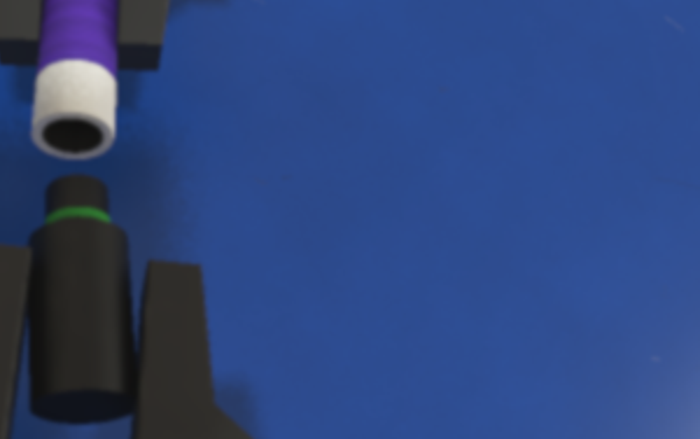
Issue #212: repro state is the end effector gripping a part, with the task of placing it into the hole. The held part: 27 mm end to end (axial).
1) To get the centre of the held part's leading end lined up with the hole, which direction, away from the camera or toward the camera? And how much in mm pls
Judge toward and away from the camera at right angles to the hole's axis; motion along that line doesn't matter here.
2.3 mm away
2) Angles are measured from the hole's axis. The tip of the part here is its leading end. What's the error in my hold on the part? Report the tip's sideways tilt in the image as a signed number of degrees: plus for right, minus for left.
-4.6°
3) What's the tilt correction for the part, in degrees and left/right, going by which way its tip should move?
4.6° right
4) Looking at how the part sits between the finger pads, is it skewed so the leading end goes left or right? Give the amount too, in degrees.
7.3 deg left
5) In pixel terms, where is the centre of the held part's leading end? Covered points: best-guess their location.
(76, 190)
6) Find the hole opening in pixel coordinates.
(72, 136)
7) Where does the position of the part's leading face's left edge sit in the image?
(44, 190)
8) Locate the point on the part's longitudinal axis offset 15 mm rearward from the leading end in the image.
(80, 305)
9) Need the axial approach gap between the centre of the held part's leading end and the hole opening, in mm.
9.4
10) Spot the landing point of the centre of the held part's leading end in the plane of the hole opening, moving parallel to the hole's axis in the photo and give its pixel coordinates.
(80, 125)
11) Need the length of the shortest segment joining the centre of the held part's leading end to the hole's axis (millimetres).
2.5
